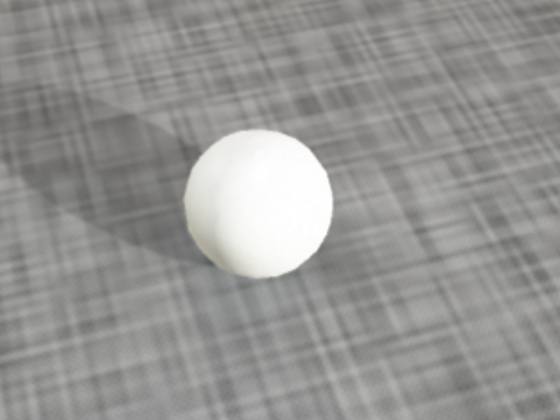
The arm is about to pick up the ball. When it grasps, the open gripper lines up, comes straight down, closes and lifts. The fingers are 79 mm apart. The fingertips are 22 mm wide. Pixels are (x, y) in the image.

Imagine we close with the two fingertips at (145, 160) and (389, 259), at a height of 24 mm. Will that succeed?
Yes.
